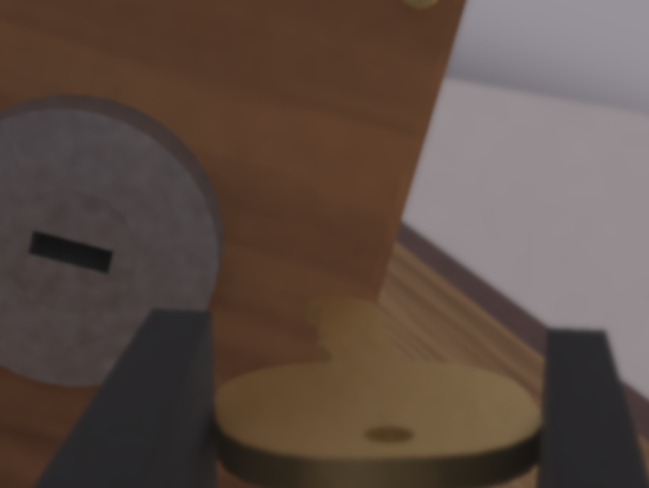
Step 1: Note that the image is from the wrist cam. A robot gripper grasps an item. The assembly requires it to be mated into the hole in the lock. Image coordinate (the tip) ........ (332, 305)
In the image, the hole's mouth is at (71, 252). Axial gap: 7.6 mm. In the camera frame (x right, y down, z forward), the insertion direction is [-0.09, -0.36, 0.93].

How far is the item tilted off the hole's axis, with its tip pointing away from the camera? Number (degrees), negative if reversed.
7
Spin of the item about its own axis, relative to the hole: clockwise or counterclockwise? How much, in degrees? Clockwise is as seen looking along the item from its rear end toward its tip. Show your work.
Across its tip, its midline runs from (321, 305) to (344, 305)
Matched to the hole, that would run from (321, 302) to (343, 308)
So it's rolled about 15° counterclockwise
Final answer: counterclockwise, 15°
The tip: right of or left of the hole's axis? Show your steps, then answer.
Tip at (332, 305), hole at (71, 252)
Gap along the axis ≈ 7.6 mm
Pushed straight in, it lands at (333, 282)
Its miss has a component of 260.8 px right
Scale that way ≈ 9.35 px/mm
Offset = 260.8 / 9.35 = 27.9 mm
Final answer: right
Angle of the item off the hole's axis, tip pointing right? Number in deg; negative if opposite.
-4
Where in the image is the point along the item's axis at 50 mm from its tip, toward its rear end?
(392, 464)
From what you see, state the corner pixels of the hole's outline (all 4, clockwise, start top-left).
(33, 230), (113, 251), (108, 274), (28, 253)
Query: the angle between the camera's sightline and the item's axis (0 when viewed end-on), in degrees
15°
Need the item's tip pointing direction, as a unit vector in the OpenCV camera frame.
[-0.20, -0.27, 0.94]
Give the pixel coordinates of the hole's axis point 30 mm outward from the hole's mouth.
(15, 352)
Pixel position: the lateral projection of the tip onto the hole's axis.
(58, 274)
